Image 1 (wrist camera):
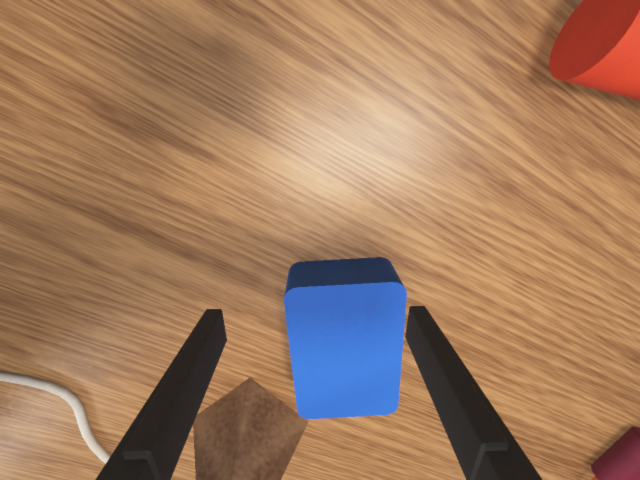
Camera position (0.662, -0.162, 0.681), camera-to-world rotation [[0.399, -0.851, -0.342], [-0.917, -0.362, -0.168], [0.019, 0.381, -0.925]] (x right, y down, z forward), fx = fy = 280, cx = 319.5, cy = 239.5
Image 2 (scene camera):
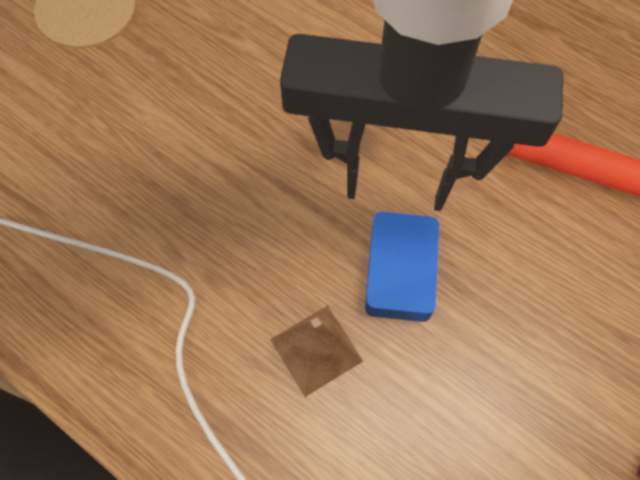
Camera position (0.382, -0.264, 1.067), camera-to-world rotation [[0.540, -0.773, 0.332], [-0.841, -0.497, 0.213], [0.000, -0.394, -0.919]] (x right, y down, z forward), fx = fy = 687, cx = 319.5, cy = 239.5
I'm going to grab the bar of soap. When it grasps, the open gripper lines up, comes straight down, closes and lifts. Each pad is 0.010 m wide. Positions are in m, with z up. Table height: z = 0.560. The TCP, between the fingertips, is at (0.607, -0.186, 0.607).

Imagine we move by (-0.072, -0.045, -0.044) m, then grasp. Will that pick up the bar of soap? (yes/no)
no

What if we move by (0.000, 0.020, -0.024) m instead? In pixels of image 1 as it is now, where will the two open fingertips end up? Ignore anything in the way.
(193, 267) and (343, 265)

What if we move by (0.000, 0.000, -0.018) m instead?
(239, 293) and (392, 290)

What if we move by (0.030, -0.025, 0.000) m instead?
(334, 277) and (527, 275)

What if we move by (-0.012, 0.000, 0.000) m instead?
(214, 352) and (388, 348)

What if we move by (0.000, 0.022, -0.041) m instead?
(203, 247) and (335, 246)

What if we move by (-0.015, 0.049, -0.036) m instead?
(129, 260) and (267, 258)
